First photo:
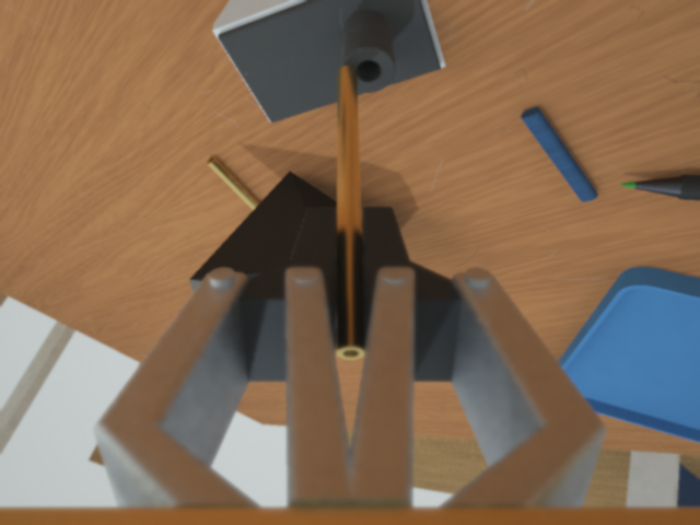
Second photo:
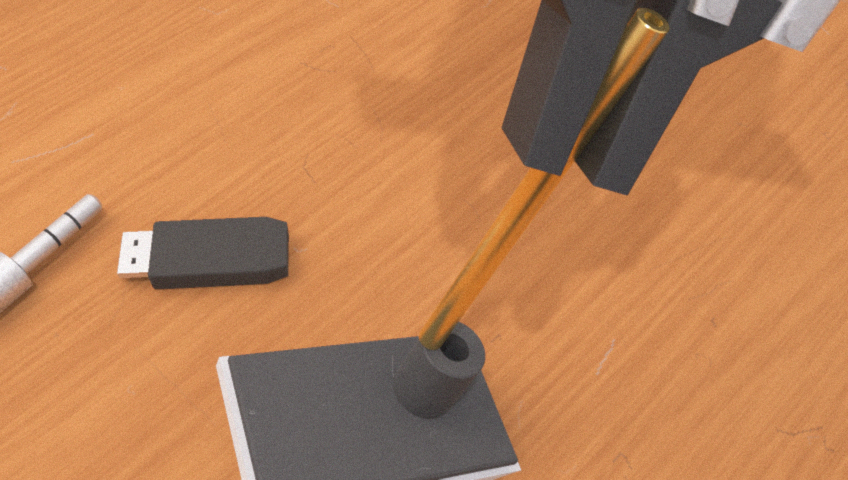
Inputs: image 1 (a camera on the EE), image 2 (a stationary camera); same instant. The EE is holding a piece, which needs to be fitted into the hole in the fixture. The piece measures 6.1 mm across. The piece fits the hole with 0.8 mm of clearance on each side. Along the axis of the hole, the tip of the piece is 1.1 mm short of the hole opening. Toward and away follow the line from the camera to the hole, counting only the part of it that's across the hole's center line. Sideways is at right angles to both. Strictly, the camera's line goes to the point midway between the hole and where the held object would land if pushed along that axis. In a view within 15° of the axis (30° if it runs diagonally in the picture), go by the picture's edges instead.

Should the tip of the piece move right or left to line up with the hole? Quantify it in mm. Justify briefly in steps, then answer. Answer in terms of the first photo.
Leading end at [347, 74], hole at [368, 71]
Gap along the axis ≈ 1.1 mm
Pushed straight in, it lands at [347, 71]
Its miss has a component of 21.4 px left
Scale that way ≈ 3.23 px/mm
Offset = 21.4 / 3.23 = 6.6 mm
So: 6.6 mm right
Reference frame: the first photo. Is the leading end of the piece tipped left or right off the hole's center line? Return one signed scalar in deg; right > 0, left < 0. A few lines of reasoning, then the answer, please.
Leading end at [347, 74]
50 mm back along its center line: [348, 192]
If it were straight, that would be at [348, 192]
The difference has a component of 0.7 px right
At about 3.88 px/mm, that's 0.7 / 3.88 = 0.2 mm
Its rear end leans asin(0.2 / 50) = 0° that way
So: 0
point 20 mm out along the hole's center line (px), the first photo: [370, 113]
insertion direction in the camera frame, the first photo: [-0.01, -0.81, 0.59]
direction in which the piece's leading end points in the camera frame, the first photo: [-0.01, -0.81, 0.59]
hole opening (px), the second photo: [454, 347]
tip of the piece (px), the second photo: [430, 338]
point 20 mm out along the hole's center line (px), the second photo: [489, 300]
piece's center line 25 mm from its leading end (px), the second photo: [473, 277]
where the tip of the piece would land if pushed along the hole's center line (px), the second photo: [428, 341]
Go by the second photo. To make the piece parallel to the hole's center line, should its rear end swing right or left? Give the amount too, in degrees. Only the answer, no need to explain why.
0°
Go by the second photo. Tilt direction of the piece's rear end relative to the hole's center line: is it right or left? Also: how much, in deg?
0°
